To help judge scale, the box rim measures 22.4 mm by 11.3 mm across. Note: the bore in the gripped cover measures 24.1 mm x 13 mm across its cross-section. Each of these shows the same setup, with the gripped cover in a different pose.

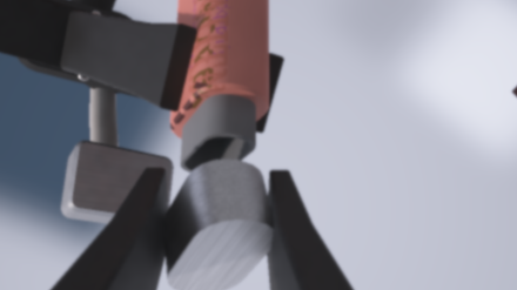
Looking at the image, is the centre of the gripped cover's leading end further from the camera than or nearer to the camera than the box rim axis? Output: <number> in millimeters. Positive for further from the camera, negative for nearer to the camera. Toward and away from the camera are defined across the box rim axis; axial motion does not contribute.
-2.1
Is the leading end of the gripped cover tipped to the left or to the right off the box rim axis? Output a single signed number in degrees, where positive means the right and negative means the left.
-8
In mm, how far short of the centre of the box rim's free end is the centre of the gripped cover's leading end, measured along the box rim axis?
11.1 mm

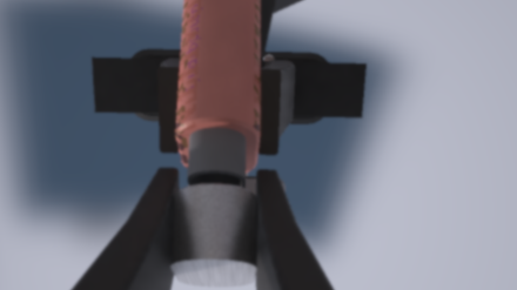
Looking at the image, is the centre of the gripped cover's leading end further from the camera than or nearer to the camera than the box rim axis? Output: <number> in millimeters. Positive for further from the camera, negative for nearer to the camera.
0.0
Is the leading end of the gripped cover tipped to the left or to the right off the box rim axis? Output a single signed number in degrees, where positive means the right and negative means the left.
0
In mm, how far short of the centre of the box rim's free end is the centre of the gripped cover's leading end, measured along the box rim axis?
3.3 mm

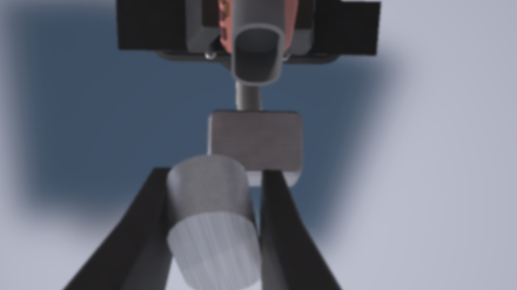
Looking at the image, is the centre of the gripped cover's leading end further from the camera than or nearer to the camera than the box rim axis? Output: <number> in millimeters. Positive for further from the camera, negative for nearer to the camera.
2.6
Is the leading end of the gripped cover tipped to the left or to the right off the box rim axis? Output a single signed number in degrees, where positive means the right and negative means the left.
-6
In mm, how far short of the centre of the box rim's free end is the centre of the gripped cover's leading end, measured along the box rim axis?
32.5 mm

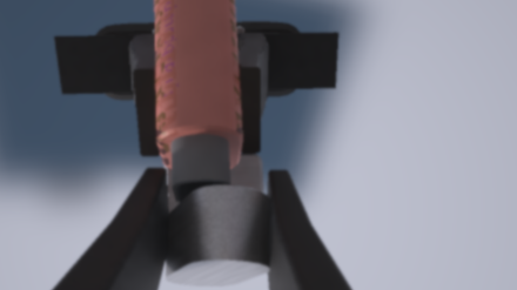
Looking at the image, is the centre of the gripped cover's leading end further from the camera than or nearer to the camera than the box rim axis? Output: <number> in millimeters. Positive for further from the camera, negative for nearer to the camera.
0.1
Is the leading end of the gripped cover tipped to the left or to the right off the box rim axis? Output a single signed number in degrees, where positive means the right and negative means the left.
4
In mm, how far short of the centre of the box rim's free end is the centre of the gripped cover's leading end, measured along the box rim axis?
2.6 mm

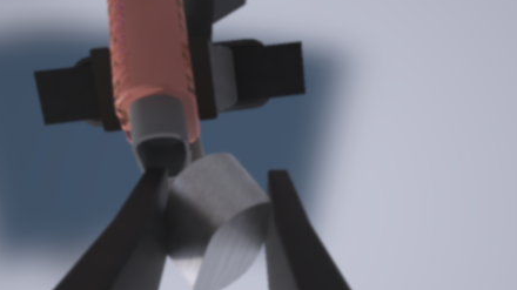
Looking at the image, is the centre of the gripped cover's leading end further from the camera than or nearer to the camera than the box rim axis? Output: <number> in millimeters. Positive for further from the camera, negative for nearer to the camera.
-2.4
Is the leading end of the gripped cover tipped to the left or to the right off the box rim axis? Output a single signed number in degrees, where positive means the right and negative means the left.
-25
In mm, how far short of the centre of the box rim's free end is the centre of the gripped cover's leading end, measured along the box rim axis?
11.6 mm

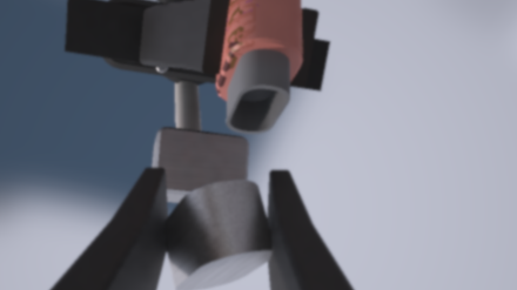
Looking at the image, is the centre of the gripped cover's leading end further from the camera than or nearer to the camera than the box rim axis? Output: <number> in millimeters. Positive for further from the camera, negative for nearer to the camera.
-4.5
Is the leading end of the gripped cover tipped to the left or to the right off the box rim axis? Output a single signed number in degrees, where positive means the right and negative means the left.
-15
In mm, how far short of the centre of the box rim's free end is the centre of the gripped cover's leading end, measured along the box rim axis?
24.5 mm

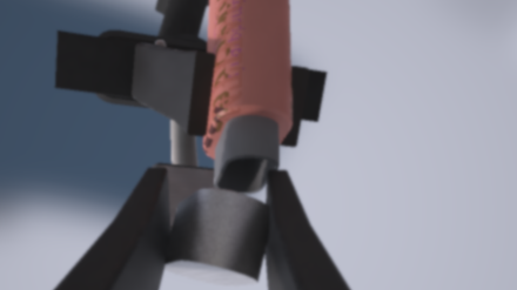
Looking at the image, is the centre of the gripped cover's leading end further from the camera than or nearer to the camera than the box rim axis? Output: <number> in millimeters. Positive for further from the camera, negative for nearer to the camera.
-3.6
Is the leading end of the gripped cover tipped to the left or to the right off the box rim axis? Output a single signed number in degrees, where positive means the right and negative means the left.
13
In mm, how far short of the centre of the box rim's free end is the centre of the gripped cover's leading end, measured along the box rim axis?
8.5 mm

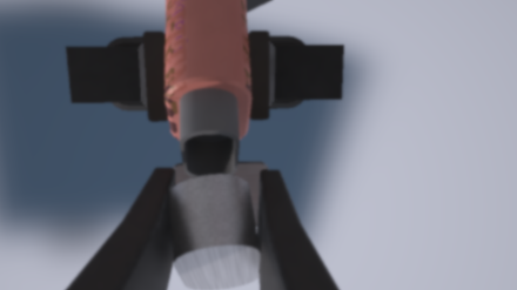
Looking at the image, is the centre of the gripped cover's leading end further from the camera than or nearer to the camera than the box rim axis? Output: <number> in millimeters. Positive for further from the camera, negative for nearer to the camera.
4.6
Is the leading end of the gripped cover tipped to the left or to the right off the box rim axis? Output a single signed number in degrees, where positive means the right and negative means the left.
-5
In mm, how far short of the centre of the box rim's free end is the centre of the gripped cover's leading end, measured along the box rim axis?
8.5 mm
